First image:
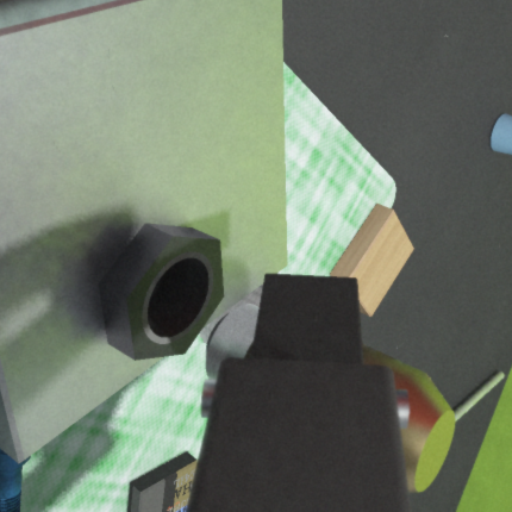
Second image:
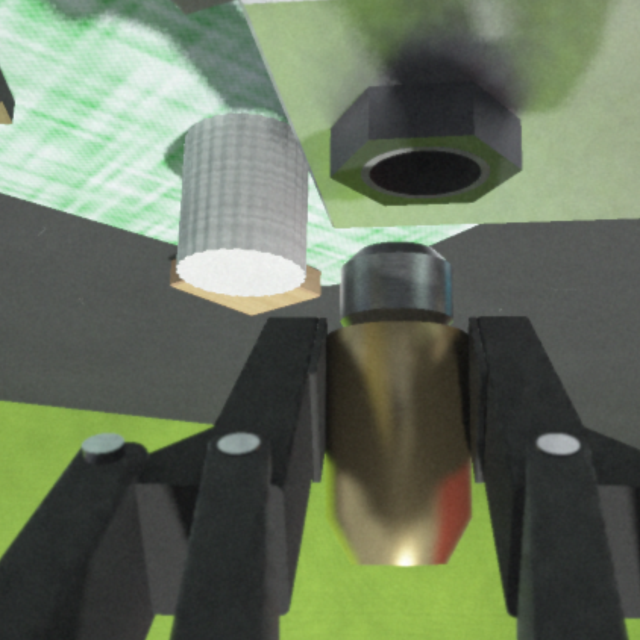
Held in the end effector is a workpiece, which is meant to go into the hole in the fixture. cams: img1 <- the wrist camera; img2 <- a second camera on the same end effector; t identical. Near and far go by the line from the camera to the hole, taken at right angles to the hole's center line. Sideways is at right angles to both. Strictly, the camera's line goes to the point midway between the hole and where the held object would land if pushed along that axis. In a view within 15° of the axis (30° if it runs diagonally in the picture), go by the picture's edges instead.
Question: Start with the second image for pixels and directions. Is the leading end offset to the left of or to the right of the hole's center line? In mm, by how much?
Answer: Left, 4.8 mm

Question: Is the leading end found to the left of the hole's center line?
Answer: Yes

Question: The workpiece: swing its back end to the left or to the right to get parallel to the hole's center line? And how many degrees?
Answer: 0 degrees

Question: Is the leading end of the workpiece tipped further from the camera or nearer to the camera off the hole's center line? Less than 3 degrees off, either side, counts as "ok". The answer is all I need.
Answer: ok

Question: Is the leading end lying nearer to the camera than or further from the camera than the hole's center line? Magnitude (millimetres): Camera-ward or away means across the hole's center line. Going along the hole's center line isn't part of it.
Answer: Further, 0.3 mm

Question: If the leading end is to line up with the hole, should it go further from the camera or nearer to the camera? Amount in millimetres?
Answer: Nearer, 0.3 mm
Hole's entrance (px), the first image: [179, 297]
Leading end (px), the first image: [226, 339]
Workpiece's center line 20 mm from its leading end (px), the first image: [301, 379]
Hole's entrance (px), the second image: [425, 174]
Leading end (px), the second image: [396, 253]
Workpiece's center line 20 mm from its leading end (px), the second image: [397, 375]
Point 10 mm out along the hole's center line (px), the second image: [425, 232]
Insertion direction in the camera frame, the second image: [0.00, -0.98, 0.18]
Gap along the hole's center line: 13.5 mm
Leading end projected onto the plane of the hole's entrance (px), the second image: [395, 175]
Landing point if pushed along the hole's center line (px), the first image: [181, 315]
